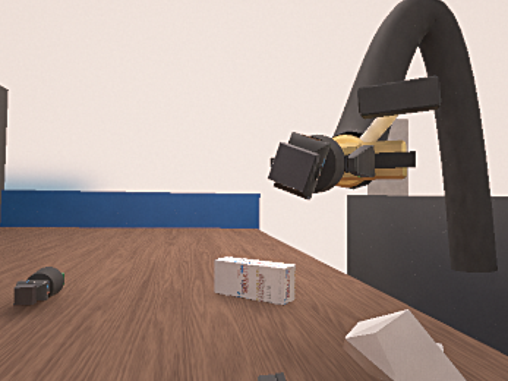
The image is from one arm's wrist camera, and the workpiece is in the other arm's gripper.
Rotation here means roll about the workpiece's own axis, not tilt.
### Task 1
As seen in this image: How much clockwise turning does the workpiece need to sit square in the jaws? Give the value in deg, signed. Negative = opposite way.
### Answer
-22
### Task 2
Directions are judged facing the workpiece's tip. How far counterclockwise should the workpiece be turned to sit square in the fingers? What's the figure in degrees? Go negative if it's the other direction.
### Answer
22
